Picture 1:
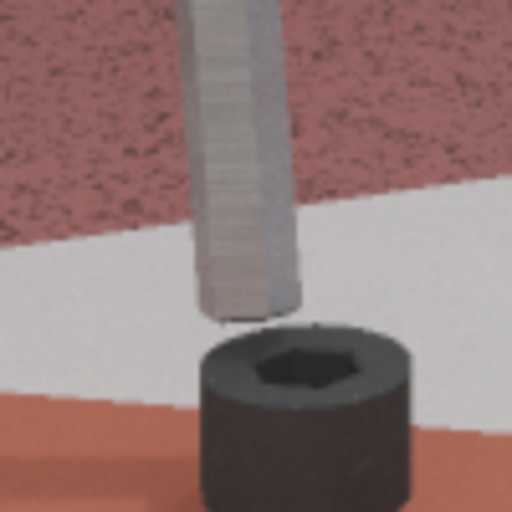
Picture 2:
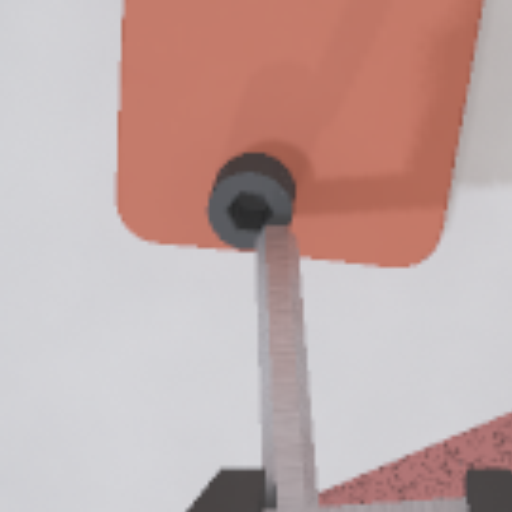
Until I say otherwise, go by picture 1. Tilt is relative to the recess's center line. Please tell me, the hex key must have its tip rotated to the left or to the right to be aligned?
To the left.

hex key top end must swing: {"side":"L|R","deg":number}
{"side":"R","deg":3.4}

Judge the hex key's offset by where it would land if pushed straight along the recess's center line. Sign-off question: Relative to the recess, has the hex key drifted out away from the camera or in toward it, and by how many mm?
Out away from the camera, 6 mm

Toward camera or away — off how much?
6 mm away from the camera.

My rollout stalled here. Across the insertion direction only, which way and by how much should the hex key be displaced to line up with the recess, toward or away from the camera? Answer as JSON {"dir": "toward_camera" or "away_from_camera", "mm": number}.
{"dir": "toward_camera", "mm": 6}

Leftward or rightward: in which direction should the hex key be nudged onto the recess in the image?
Rightward

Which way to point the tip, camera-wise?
Away from the camera.

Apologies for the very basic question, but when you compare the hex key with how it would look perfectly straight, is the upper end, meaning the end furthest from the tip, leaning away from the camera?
Yes

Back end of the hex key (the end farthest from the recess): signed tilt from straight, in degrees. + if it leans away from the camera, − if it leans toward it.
10.9°
